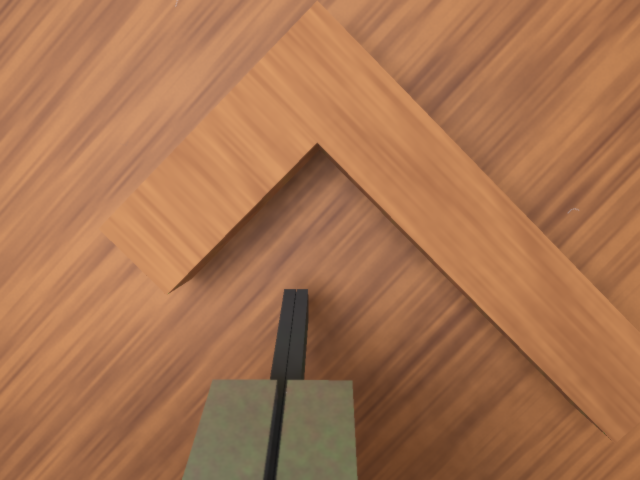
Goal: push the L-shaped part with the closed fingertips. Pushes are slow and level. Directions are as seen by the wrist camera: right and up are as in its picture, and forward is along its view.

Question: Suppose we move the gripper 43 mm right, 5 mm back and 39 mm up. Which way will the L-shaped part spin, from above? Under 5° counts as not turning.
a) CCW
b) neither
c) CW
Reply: b
